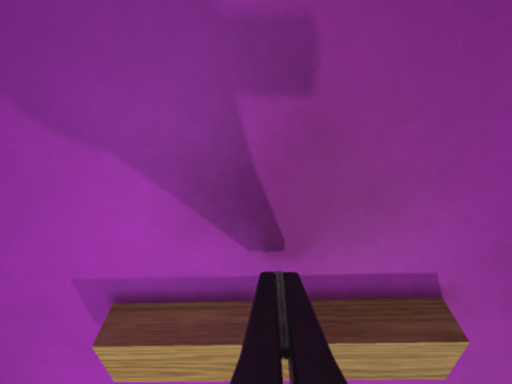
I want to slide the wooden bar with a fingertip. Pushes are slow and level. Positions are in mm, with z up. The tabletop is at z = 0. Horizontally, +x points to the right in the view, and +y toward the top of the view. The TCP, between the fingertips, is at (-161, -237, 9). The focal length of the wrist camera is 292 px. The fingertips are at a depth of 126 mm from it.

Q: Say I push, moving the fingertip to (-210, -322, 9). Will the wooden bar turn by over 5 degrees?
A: Yes

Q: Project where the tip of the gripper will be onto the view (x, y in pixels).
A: (188, 373)

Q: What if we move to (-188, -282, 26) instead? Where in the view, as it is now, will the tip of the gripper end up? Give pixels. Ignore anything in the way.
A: (217, 367)
